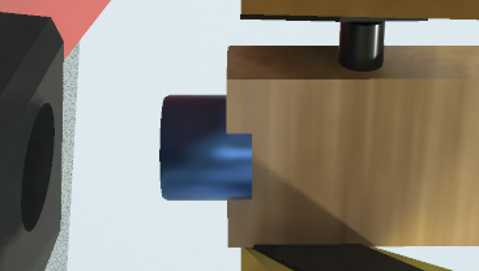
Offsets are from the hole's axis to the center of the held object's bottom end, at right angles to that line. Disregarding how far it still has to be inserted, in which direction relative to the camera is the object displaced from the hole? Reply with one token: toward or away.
away

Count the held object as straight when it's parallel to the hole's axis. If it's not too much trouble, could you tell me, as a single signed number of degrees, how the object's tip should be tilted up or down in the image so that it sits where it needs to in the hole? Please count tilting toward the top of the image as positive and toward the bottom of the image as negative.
+6°

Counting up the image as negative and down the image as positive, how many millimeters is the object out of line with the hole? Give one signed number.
-4 mm

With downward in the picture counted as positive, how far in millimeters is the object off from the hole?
-4 mm
